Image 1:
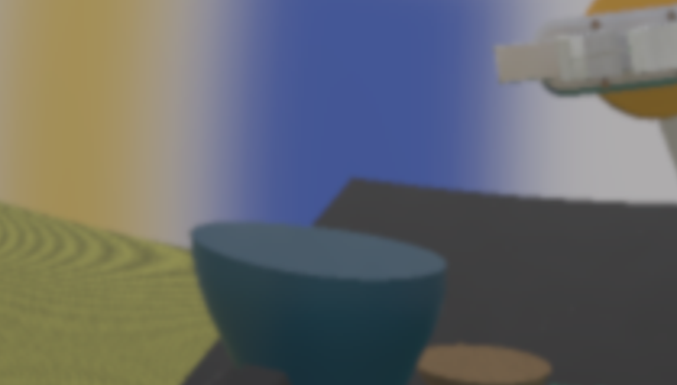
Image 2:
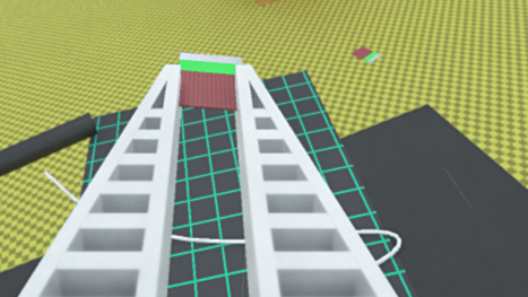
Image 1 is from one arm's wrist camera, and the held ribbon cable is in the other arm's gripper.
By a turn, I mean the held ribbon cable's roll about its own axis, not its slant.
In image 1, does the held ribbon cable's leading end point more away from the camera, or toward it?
Toward

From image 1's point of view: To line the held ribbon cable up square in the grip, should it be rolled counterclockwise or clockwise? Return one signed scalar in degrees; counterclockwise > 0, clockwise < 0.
-6
